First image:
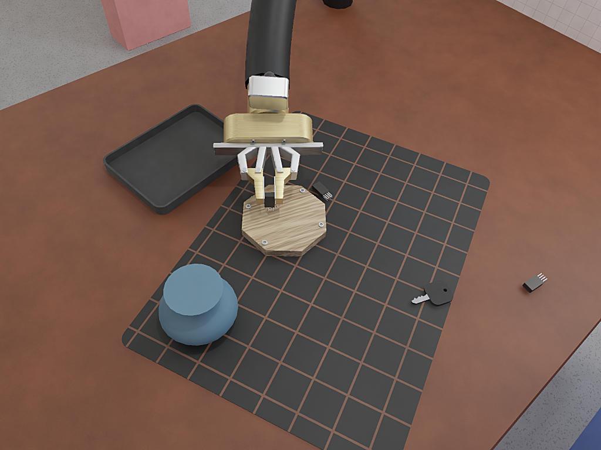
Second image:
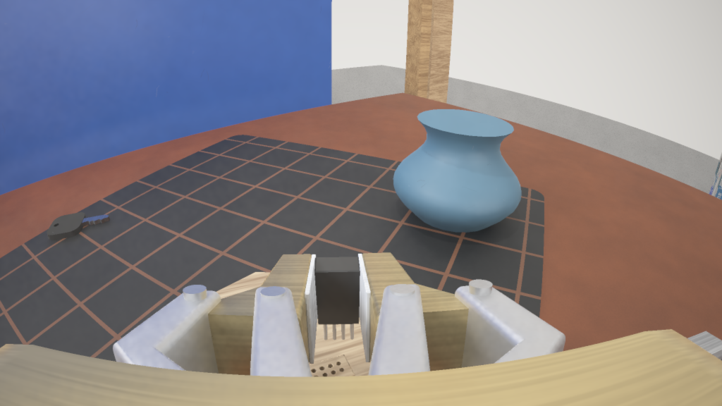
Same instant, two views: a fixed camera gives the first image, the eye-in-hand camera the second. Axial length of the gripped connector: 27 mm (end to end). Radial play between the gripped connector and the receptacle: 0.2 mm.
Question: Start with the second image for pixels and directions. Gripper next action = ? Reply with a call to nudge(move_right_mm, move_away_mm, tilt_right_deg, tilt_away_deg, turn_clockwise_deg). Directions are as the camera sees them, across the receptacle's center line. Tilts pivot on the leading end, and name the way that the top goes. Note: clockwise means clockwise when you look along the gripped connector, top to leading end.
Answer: nudge(-3.7, -8.8, 0, 0, -20)
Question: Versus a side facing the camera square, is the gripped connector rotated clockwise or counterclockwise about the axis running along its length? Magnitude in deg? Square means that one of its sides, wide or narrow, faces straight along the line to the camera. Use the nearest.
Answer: 0°
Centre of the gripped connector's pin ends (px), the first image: [269, 209]
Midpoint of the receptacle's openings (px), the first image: [272, 206]
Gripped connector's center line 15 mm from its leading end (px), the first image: [269, 201]
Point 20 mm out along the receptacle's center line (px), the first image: [272, 195]
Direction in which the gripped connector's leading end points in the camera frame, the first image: [-0.05, 0.60, 0.80]
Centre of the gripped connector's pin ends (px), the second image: [338, 335]
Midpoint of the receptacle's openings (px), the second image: [327, 370]
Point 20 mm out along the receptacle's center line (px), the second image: [324, 323]
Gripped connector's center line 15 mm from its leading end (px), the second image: [337, 298]
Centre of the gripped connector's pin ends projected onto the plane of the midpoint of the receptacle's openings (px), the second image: [339, 346]
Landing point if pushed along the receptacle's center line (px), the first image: [269, 212]
